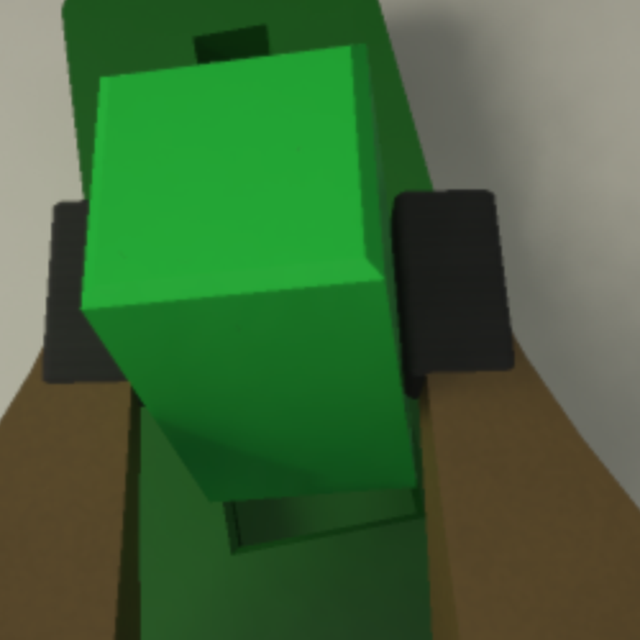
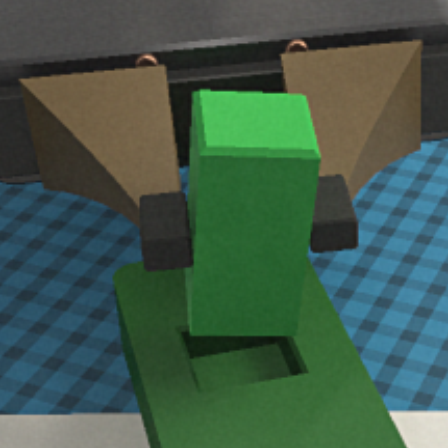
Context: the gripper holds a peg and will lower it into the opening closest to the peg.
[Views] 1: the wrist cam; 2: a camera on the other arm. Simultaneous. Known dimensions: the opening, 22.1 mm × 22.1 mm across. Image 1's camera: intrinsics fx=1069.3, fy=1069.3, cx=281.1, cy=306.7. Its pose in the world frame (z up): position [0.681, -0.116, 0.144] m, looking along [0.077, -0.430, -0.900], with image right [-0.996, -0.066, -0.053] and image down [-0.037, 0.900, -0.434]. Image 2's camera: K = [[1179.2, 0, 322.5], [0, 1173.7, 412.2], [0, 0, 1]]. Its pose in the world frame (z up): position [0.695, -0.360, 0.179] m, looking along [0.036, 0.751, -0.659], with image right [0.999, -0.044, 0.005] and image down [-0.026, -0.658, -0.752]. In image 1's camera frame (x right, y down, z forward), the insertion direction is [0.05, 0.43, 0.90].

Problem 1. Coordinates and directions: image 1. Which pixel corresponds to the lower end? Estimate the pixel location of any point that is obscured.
(310, 404)
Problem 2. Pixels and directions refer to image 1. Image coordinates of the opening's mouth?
(313, 438)
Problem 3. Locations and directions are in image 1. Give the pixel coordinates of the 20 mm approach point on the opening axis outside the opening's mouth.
(308, 375)
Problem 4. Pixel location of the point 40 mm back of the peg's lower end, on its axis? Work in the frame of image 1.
(239, 196)
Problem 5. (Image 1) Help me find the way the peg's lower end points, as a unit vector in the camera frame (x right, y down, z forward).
[0.16, 0.48, 0.86]
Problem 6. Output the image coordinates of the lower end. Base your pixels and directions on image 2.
(238, 306)
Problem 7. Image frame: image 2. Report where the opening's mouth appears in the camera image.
(240, 349)
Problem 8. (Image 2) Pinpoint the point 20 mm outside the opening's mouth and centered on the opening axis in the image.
(236, 273)
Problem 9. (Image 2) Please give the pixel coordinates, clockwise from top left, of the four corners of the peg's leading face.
(190, 277), (279, 278), (289, 336), (195, 335)
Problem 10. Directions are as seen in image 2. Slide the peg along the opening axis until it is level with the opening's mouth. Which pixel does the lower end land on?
(241, 349)
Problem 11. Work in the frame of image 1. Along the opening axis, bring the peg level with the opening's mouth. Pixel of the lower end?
(312, 438)
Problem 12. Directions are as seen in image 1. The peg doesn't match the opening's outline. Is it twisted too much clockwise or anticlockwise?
clockwise
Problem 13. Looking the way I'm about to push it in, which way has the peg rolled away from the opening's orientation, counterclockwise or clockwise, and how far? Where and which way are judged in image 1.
Clockwise, 8.8°.
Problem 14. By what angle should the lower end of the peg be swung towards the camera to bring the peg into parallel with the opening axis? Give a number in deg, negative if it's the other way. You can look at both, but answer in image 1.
-4.0
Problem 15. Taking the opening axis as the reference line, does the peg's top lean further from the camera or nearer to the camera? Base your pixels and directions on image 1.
further
